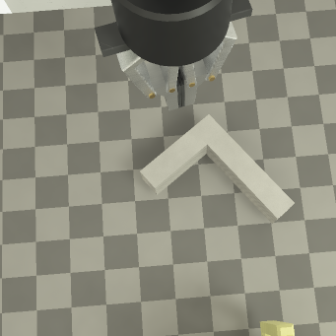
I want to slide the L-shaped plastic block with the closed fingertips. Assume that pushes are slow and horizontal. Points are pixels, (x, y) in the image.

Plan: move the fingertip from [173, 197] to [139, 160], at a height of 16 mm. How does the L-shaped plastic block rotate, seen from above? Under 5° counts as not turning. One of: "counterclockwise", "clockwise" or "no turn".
clockwise
